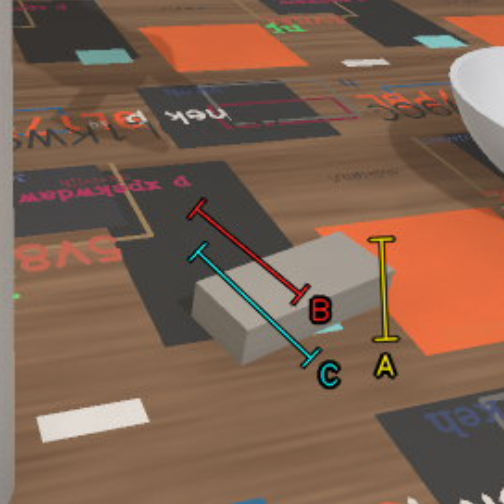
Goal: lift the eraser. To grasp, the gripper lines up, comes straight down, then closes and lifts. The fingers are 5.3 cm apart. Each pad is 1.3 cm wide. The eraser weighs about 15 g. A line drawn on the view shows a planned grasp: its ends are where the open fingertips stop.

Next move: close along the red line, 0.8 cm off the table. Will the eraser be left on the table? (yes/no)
yes
